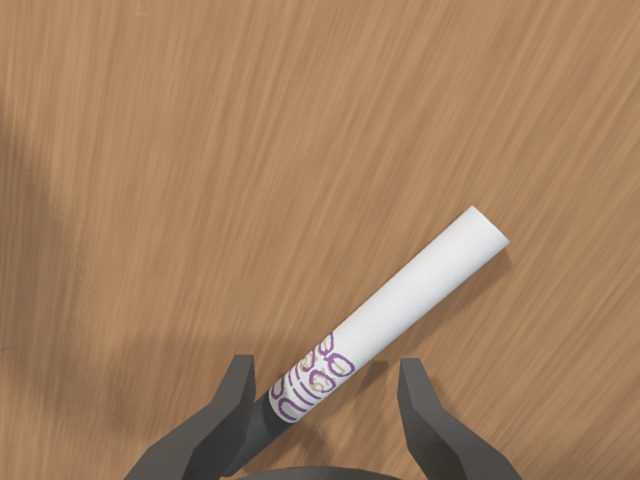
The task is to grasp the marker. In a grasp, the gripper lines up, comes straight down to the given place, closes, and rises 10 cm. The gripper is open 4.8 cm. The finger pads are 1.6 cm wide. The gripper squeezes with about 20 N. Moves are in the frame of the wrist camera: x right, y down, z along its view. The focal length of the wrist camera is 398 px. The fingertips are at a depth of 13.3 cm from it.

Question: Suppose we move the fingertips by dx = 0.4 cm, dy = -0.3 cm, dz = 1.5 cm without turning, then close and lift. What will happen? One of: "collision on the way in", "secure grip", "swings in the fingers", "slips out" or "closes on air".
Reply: secure grip

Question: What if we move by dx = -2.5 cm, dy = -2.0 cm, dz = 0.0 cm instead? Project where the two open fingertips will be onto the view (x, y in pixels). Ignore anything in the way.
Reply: (179, 314) and (322, 317)

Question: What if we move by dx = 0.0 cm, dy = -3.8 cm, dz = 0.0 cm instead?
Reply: (255, 262) and (398, 264)
